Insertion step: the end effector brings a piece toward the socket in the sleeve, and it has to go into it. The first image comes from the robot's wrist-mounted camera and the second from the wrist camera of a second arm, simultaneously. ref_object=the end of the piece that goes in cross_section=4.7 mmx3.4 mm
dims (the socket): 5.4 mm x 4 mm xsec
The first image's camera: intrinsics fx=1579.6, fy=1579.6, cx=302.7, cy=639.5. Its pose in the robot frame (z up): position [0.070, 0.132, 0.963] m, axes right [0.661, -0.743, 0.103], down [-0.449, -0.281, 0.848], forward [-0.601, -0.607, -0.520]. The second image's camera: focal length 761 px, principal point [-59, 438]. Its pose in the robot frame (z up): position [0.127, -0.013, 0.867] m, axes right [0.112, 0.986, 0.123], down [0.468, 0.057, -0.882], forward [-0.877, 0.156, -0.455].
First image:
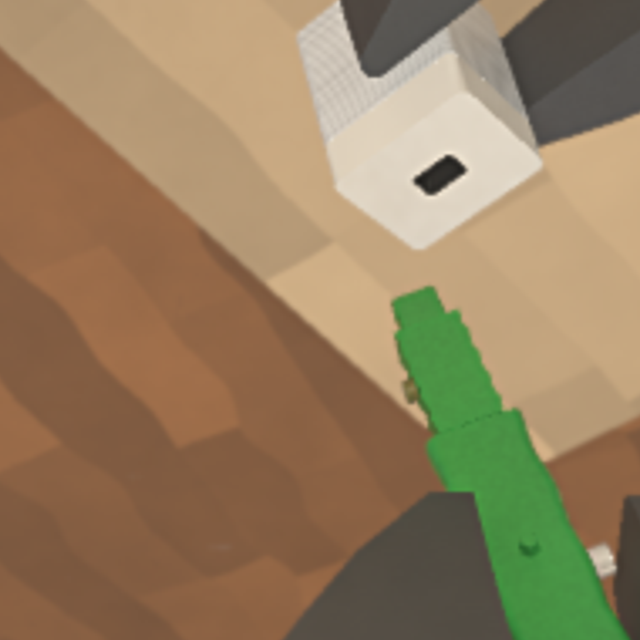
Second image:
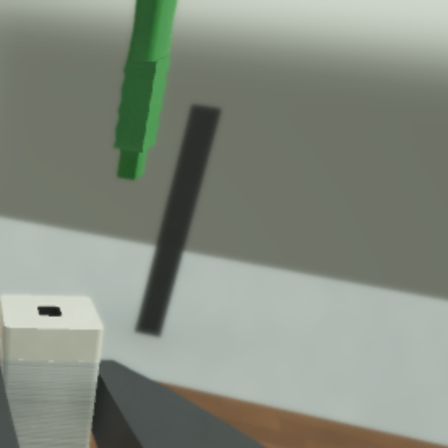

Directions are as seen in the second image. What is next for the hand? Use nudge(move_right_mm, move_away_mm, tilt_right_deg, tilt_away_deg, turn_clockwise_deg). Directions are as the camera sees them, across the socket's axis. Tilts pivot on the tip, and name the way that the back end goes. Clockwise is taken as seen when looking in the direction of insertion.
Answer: nudge(-11.4, -3.7, -1, 7, -29)
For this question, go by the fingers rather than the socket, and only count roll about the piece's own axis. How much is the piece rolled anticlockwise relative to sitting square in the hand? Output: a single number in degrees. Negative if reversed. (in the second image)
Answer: 12
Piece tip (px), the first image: [413, 302]
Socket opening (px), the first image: [440, 175]
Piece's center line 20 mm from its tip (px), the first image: [480, 448]
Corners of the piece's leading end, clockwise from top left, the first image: [389, 299], [433, 283], [437, 305], [394, 321]
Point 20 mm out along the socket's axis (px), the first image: [482, 312]
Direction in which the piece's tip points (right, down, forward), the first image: [-0.28, -0.81, 0.52]
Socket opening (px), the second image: [49, 311]
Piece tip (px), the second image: [129, 175]
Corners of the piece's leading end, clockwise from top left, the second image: [115, 177], [125, 170], [144, 173], [134, 180]
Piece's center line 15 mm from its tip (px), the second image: [144, 79]
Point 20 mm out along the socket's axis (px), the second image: [59, 198]
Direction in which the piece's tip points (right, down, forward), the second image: [-0.01, 0.81, 0.58]
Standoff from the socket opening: 23.7 mm
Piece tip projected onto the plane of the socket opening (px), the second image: [112, 309]
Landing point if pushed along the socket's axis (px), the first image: [366, 133]
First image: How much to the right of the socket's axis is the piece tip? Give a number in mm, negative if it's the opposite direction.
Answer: -6.5
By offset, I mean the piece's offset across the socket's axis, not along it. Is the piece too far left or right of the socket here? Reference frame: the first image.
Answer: left
